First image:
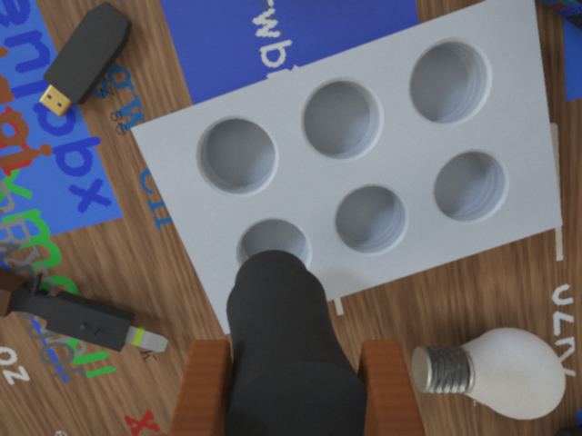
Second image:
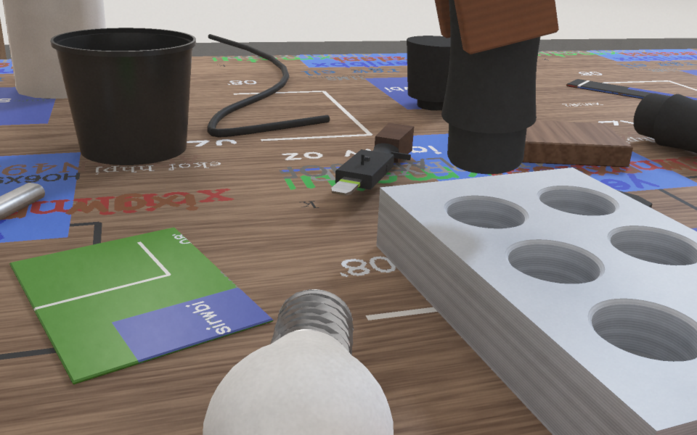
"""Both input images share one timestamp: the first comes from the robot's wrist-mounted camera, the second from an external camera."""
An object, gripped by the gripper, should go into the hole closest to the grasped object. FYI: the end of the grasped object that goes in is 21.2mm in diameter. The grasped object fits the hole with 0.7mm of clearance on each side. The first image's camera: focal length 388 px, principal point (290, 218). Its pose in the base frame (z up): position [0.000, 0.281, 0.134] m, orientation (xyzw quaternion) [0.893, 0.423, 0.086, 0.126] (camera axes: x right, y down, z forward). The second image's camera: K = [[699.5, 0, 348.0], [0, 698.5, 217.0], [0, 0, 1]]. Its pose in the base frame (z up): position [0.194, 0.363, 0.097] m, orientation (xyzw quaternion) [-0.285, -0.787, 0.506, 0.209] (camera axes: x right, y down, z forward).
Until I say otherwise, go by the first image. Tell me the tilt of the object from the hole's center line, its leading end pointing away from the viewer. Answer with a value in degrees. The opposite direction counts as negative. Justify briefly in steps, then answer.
If it were straight, the object would be seen about 27° from end-on
It's seen about 31° from end-on
Its back end leans 31 - 27 = 4° away from the viewer, so its leading end points toward the viewer
=> -4

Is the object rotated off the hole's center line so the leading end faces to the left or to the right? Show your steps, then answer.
Leading end at (272, 281)
30 mm back along its center line: (286, 353)
If it were straight, that would be at (272, 346)
The difference has a component of 13.8 px to the right
At about 4.72 px/mm, that's 13.8 / 4.72 = 2.9 mm
Its back end leans asin(2.9 / 30) = 6° that way, so its leading end points to the left
=> left

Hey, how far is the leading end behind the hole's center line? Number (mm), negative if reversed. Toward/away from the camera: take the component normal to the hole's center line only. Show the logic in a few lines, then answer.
The first image: leading end at (272, 281), hole at (274, 253)
The second image: leading end at (484, 158), hole at (485, 211)
Let g be the gap along the axis, d the offset away from the first image's camera, and s the offset to the right in the first image
s ≈ -0.8 mm
In the first image it looks 8.0 mm out along the axis: 0.38 g + 0.92 d + 0.01 s = 8.0
In the second image it looks 14.7 mm out along the axis: 0.93 g - 0.1 d - 0.36 s = 14.7
Solving: g = 15.7 mm, d = 2.2 mm
=> 2.2
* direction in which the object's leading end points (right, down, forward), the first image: [-0.14, -0.36, 0.92]
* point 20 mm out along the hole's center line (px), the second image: (494, 145)
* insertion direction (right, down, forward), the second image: [-0.04, 0.92, 0.40]
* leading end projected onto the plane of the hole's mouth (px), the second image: (478, 210)
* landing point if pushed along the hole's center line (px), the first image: (272, 259)

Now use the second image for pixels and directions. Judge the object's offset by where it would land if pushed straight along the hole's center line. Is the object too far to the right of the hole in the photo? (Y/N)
N

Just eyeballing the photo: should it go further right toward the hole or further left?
It should go further right.
